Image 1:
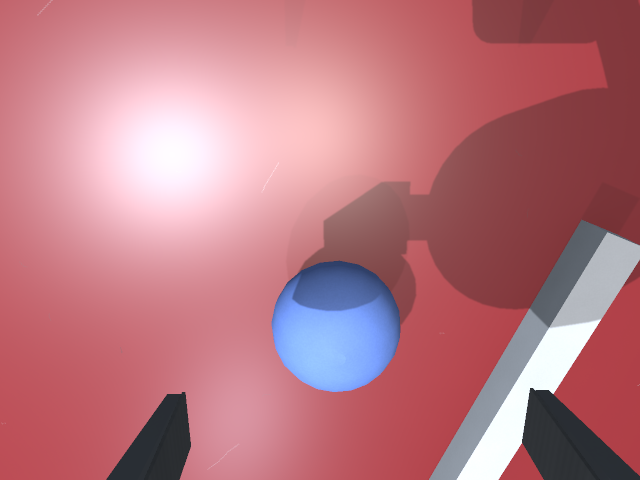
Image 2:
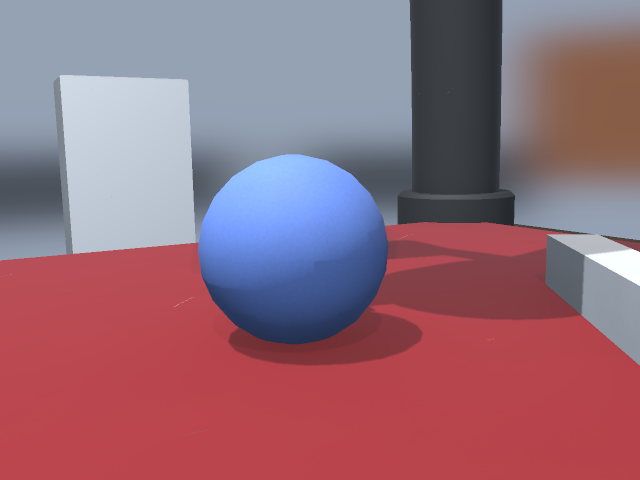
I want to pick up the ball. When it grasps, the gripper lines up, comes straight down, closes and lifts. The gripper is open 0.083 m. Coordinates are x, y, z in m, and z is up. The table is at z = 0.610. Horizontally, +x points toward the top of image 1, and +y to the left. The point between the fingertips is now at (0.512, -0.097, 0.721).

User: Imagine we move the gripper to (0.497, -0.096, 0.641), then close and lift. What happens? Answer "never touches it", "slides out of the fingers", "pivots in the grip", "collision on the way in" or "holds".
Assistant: holds
